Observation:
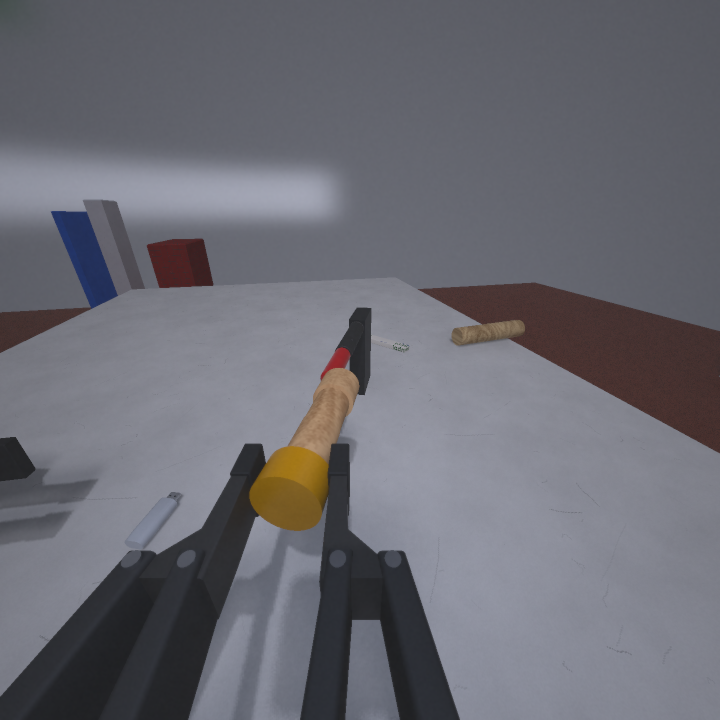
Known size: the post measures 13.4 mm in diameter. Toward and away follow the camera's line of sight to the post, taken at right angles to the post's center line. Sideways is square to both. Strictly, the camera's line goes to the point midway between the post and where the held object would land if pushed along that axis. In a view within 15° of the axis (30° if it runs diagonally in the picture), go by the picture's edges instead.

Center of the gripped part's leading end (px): [341, 384]
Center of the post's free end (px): [328, 380]
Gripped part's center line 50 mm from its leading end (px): [318, 433]
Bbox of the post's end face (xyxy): [322, 374, 335, 386]
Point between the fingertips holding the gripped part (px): [299, 464]
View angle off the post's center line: 34 degrees
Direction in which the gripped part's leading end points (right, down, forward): [0.17, -0.42, 0.89]
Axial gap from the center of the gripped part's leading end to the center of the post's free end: 0.011 m
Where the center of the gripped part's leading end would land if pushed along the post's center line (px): [344, 376]
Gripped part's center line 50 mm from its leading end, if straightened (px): [318, 434]

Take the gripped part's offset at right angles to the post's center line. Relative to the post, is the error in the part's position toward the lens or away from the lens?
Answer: Toward the lens

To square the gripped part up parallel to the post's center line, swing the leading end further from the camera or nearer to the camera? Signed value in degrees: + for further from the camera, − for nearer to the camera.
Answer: -1
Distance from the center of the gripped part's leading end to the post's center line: 0.013 m
